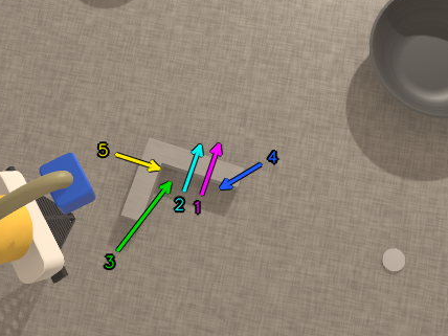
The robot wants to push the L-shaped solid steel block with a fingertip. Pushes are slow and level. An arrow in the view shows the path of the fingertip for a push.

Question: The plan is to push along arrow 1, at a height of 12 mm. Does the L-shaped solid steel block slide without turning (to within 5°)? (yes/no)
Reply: no
